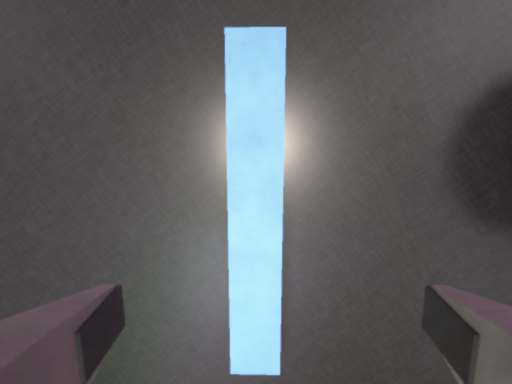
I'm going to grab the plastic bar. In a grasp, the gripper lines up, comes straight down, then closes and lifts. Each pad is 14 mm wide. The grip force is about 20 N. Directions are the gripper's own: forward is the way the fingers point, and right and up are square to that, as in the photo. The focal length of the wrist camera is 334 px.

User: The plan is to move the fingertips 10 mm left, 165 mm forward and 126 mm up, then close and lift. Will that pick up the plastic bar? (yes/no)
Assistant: no

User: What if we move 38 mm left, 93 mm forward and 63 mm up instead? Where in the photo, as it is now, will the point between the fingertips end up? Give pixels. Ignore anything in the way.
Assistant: (196, 105)

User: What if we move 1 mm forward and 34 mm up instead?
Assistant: (271, 193)

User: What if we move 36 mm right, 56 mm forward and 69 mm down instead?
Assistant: (341, 371)
